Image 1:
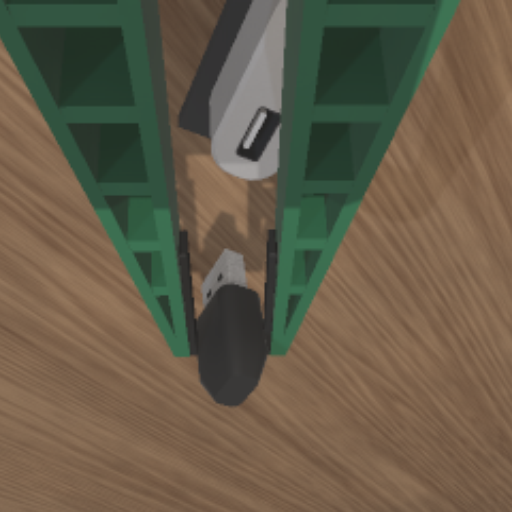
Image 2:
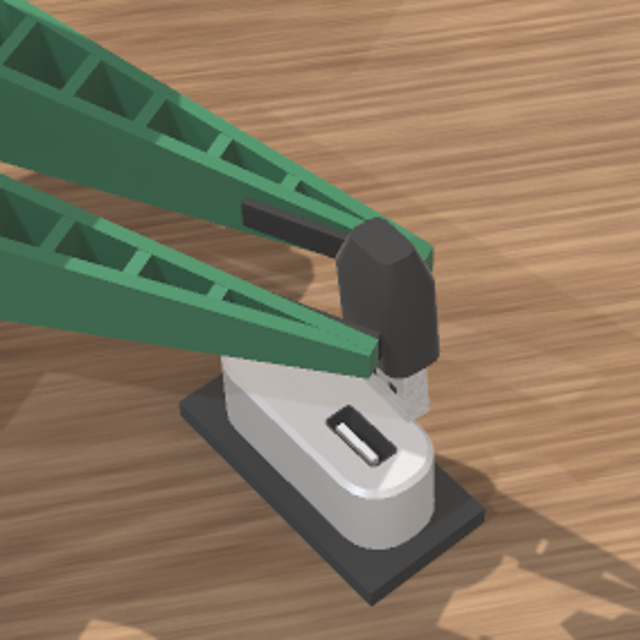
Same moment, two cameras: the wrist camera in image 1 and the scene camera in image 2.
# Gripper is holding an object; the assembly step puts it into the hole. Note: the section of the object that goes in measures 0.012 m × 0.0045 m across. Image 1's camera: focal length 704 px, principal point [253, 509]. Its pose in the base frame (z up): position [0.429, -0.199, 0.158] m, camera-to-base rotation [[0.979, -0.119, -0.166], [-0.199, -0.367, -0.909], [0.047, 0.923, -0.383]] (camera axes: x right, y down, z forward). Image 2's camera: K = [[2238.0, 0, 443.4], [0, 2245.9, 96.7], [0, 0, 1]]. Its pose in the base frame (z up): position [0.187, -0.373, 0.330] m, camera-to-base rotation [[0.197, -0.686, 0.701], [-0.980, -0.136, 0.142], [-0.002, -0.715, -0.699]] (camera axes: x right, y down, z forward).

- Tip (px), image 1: [221, 270]
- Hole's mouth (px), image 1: [258, 135]
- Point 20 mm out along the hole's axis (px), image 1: [263, 202]
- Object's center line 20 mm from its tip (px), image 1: [229, 339]
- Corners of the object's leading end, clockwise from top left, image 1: [225, 247], [243, 254], [218, 291], [200, 285]
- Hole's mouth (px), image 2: [361, 436]
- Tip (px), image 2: [396, 396]
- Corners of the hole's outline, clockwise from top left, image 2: [326, 421], [349, 406], [396, 450], [373, 466]
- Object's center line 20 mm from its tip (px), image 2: [388, 306]
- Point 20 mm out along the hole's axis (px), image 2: [357, 362]
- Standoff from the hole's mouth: 27.9 mm
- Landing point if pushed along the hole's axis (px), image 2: [399, 500]
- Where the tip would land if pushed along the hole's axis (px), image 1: [218, 178]
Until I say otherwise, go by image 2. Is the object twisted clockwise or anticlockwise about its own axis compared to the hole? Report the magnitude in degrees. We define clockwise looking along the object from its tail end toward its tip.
4° clockwise
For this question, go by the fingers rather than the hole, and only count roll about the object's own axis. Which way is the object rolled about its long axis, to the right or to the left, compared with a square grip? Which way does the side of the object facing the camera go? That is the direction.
Left
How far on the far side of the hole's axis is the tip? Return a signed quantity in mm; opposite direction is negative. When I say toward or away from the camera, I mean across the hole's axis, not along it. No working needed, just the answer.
-13.6
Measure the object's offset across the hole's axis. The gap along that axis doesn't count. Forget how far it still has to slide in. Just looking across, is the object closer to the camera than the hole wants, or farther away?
closer
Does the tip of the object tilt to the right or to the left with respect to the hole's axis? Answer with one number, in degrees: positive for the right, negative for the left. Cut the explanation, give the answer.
3
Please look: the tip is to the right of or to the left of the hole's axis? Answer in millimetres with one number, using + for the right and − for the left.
6.2
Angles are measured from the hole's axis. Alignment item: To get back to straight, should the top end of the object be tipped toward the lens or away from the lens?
The top end should be tipped 5° toward the lens.
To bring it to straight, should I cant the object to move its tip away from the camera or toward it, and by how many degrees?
Tip away from the camera, 5°
